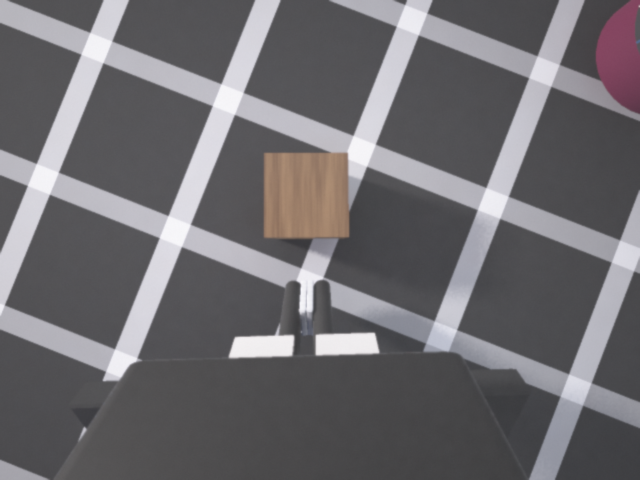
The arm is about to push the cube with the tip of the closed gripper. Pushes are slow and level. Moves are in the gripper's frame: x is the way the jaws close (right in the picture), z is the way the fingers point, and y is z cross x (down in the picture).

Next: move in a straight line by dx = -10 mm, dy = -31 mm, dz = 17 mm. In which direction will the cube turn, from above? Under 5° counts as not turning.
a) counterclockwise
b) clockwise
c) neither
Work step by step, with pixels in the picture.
The push goes from [308, 291] to [277, 196].
In the picture, it goes mostly up.
The center of mass is at [308, 201].
The push's line passes left of the center of mass.
Pushing up, left of the center of mass, turns it clockwise.
Answer: b
